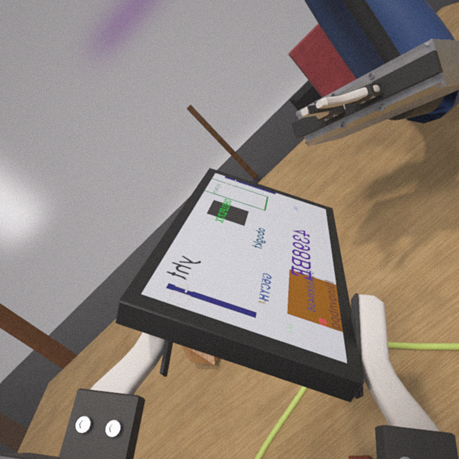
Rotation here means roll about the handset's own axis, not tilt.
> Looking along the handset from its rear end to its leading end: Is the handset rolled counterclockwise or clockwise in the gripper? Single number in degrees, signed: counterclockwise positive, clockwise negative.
-15
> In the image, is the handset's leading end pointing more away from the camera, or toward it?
away
